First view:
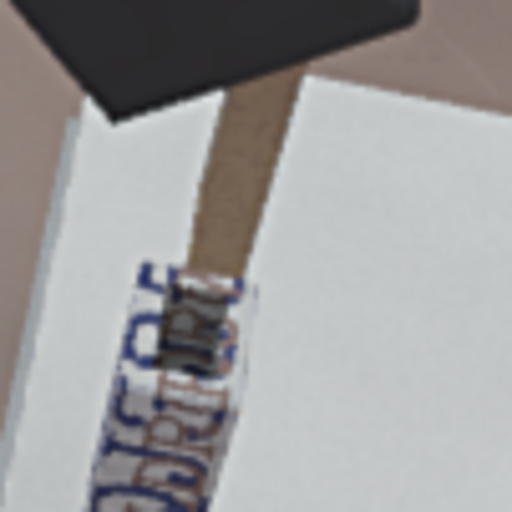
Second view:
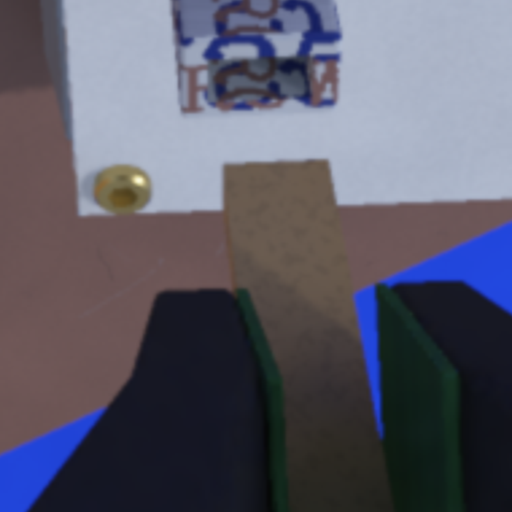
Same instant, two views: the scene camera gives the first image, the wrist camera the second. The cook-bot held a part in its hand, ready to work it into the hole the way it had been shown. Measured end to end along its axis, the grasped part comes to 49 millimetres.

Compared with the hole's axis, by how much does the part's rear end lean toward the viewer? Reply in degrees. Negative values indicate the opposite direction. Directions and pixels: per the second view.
0
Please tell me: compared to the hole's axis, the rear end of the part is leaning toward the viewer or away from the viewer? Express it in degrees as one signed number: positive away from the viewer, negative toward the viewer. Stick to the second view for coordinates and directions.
0
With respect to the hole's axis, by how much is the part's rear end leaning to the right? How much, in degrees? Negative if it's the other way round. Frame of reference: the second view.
0
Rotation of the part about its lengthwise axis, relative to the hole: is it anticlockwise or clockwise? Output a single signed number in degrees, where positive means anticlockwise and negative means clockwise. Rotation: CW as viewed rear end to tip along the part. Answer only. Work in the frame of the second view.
0
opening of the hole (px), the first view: x=191, y=331
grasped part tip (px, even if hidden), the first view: x=219, y=237
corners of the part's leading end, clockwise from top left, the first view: x=202, y=197, x=247, y=206, x=236, y=278, x=191, y=268
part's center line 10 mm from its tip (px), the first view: x=245, y=147
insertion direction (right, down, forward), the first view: [-0.13, 0.59, 0.80]
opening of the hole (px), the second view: x=260, y=78
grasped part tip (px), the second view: x=273, y=175
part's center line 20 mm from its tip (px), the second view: x=303, y=375
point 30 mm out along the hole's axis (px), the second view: x=300, y=358
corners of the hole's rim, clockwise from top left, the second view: x=206, y=59, x=314, y=54, x=312, y=97, x=206, y=102
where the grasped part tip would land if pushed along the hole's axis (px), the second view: x=260, y=80
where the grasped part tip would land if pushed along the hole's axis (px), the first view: x=193, y=331
